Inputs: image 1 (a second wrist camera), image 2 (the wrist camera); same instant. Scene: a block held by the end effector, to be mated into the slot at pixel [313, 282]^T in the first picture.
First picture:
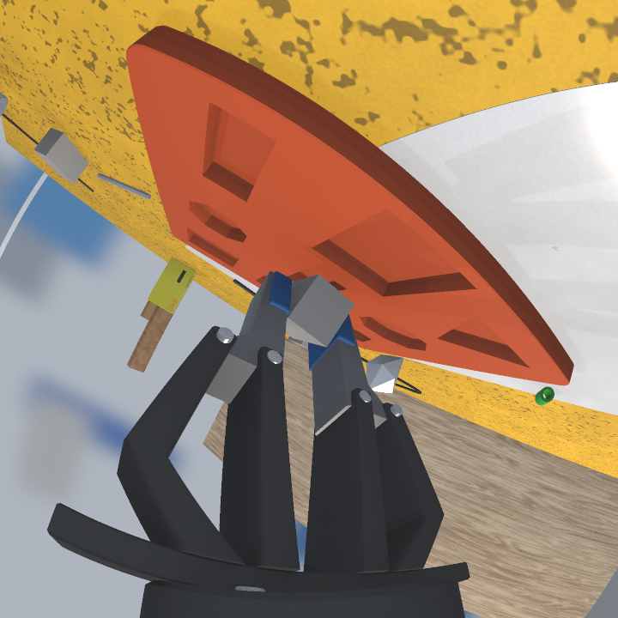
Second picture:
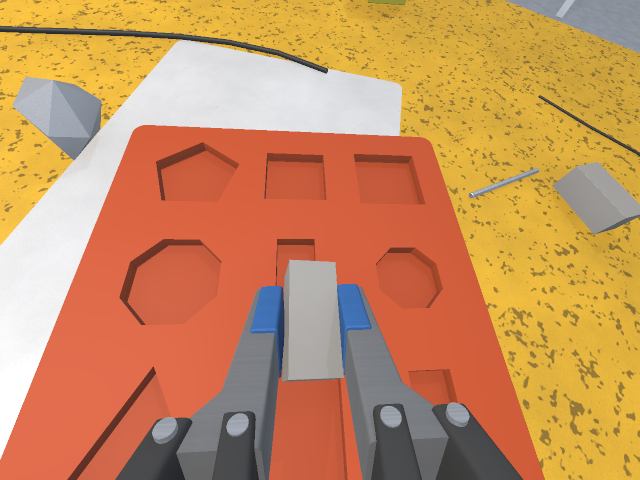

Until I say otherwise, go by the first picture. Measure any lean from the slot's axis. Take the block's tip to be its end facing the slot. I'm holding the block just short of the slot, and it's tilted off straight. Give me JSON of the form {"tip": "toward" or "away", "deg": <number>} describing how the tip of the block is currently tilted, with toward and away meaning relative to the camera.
{"tip": "away", "deg": 2}
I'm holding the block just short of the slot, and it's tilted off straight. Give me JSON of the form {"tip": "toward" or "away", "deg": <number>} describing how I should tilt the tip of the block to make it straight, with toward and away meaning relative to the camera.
{"tip": "toward", "deg": 2}
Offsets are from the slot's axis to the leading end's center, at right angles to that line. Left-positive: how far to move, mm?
3.9 mm
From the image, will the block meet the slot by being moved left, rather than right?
Yes
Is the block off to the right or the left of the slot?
It's off to the right.
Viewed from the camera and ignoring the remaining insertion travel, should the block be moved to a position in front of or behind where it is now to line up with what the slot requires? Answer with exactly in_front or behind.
behind
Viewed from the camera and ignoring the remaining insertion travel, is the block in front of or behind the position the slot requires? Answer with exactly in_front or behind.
in_front
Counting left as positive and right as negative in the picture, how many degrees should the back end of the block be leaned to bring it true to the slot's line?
-7°
